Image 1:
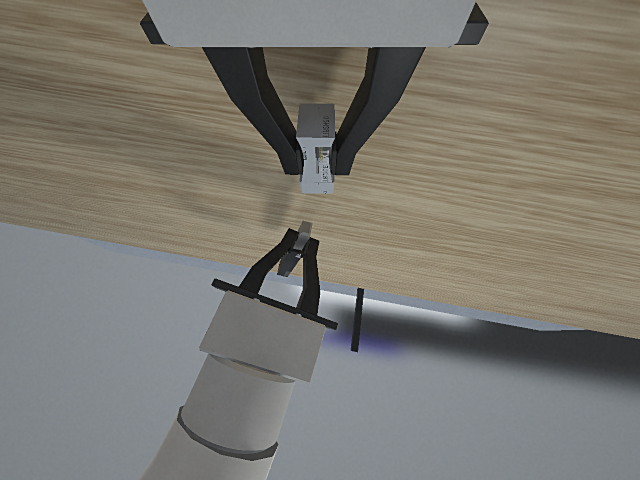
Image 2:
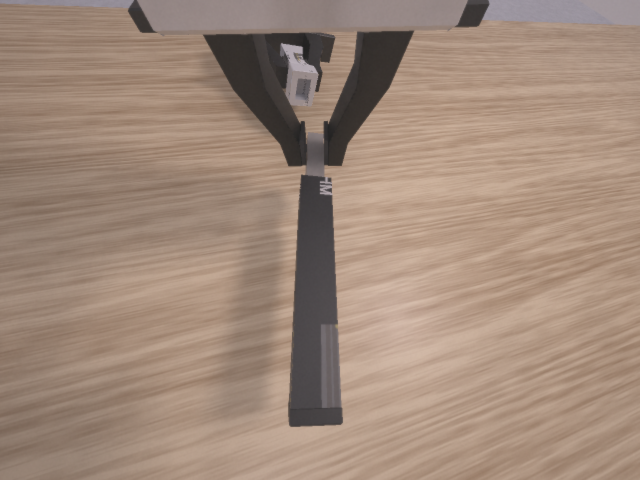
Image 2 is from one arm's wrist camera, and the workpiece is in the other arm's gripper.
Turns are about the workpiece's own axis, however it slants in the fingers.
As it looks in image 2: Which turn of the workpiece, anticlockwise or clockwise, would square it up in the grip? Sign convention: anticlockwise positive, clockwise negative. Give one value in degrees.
0

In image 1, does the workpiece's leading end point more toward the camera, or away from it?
away
